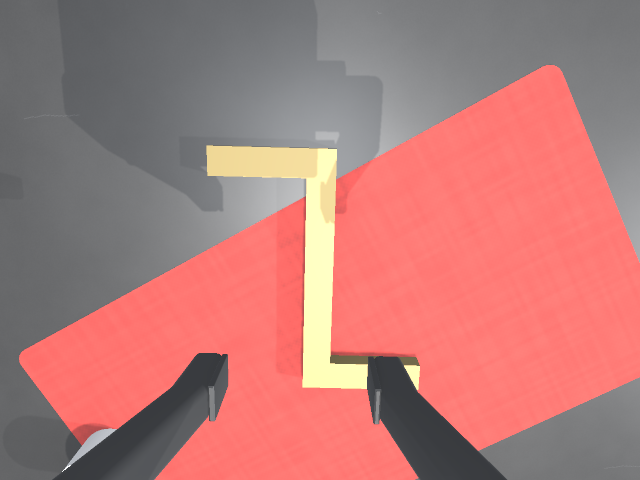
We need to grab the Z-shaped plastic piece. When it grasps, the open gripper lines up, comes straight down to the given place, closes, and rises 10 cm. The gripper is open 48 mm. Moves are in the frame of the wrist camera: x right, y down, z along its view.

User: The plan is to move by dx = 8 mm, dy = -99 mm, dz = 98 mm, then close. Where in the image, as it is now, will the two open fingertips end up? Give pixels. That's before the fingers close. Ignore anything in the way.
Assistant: (277, 143) and (362, 144)

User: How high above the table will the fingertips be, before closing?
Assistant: 3 mm

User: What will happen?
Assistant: A finger hits the Z-shaped plastic piece on the way in.
